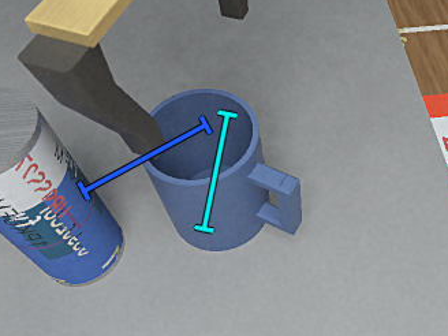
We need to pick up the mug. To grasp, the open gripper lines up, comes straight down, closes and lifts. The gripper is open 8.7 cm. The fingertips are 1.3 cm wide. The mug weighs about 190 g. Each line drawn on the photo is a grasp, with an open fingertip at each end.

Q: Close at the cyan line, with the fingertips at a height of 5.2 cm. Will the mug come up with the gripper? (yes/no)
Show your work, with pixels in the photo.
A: Open fingertips: [204, 229] and [227, 114]
Way in: clear.
The fingers overlap it by 3.4 cm from their tips.
Width at the pads: 6.9 cm
Once gripped, the pads press on it head-on.
Weight: about 190 g
Center of mass: [220, 181], 0.1 cm horizontally from the middle of where it's gripped
The pads can hold that.
Answer: yes
